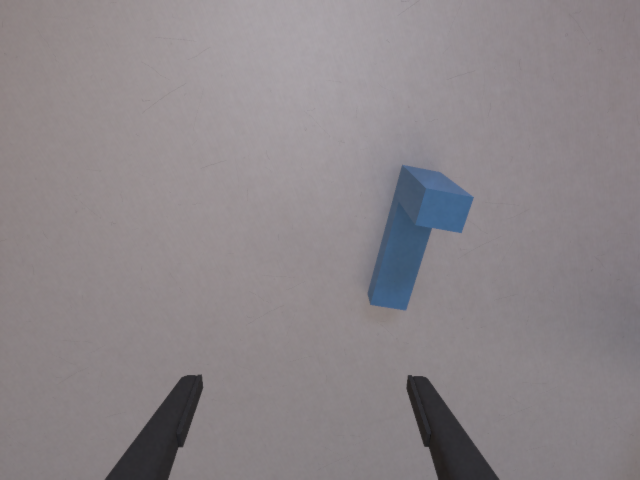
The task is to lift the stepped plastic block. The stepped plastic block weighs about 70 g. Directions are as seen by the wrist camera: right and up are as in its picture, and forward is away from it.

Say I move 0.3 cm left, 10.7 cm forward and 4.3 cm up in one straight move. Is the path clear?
Yes.
